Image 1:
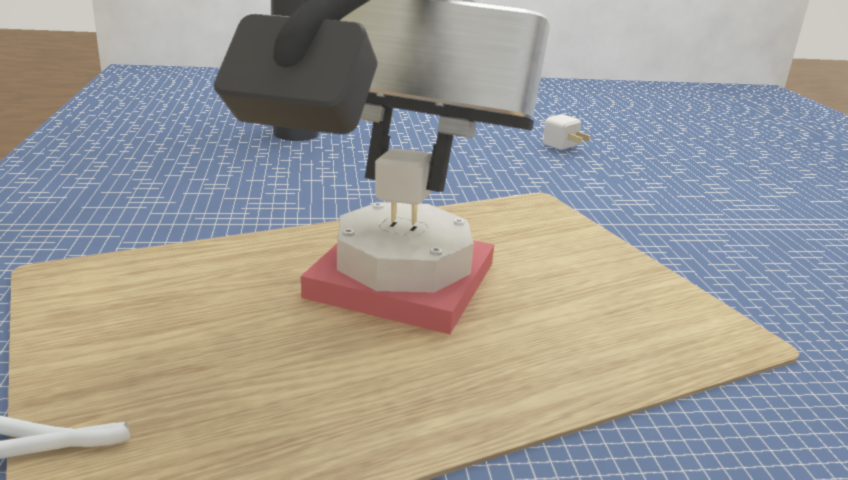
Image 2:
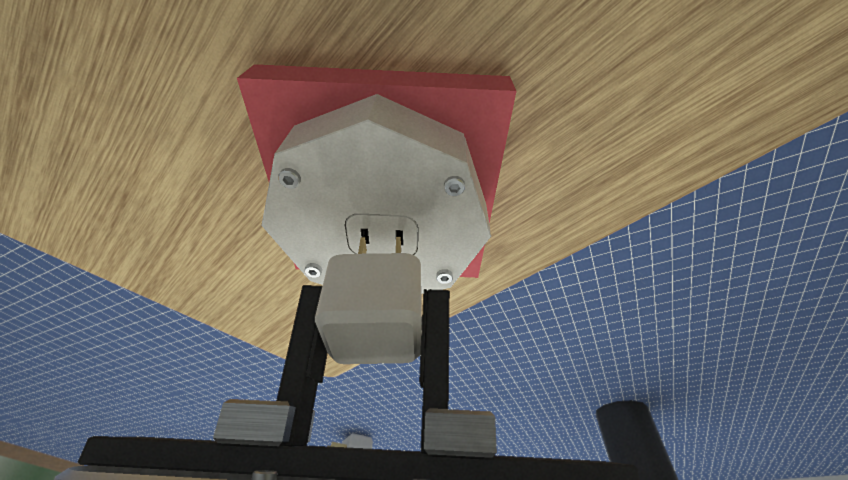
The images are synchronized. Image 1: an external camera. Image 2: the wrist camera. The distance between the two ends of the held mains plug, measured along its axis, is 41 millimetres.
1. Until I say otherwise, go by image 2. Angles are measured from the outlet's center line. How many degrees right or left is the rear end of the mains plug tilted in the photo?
3° right.
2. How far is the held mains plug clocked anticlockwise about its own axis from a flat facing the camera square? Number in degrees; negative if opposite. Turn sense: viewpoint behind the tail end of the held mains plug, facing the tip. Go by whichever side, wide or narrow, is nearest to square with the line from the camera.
9
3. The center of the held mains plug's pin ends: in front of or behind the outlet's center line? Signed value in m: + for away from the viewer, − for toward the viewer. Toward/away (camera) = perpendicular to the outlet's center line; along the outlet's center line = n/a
0.000
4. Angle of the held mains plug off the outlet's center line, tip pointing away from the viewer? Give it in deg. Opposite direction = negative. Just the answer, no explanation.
-1
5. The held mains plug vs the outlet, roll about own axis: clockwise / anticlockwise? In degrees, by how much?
Anticlockwise, 2°
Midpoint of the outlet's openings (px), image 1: (403, 226)
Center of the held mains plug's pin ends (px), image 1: (403, 222)
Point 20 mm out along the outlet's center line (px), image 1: (405, 195)
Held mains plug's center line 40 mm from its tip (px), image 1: (404, 156)
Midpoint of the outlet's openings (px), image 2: (382, 237)
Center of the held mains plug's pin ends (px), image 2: (381, 242)
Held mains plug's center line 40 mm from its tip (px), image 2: (371, 342)
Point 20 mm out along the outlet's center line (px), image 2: (374, 278)
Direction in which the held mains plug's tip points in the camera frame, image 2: [-0.02, -0.70, 0.72]
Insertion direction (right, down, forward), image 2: [0.03, -0.67, 0.74]
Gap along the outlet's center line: 0.003 m
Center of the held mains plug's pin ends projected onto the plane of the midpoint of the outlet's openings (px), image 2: (382, 237)
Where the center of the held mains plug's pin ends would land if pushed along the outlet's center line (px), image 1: (403, 226)
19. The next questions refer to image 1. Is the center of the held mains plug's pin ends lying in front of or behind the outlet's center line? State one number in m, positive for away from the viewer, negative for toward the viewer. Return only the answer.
0.000
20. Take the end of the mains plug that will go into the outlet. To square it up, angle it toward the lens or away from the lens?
Away from the lens
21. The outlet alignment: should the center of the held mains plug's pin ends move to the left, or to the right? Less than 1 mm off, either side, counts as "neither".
neither
